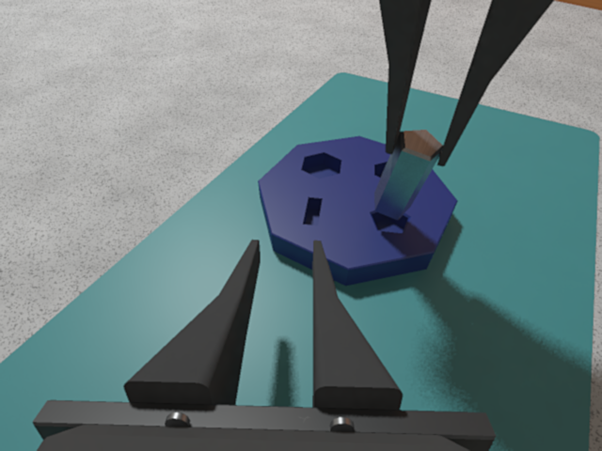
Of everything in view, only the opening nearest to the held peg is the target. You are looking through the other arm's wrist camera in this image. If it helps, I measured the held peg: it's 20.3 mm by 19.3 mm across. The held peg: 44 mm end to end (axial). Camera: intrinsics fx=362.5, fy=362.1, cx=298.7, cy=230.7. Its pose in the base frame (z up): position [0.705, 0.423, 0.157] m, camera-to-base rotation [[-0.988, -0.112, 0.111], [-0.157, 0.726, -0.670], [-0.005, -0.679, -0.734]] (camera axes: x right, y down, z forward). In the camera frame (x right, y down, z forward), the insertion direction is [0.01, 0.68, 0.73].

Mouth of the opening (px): (390, 219)
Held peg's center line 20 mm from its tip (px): (402, 179)
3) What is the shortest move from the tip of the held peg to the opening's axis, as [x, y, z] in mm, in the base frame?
[-1.9, 0.0, 0.0]
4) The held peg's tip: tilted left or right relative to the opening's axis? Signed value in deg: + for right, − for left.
-8.6
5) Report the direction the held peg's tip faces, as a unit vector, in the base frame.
[0.13, -0.12, -0.98]
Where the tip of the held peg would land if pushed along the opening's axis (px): (386, 218)
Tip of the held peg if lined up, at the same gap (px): (393, 205)
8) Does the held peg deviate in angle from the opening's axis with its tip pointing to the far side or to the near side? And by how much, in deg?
Far side, 5.5°
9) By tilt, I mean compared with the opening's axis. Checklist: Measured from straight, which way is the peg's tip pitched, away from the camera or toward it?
The tip is pitched 5.5° away from the camera.
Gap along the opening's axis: 10.0 mm
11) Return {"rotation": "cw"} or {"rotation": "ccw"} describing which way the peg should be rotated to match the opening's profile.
{"rotation": "ccw"}
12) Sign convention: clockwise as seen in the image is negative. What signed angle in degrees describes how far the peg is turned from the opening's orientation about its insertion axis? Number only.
-14.6
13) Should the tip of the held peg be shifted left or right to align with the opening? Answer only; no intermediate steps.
Right
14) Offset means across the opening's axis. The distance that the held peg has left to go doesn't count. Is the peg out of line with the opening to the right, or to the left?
left
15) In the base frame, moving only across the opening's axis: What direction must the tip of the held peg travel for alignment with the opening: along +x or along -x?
-x
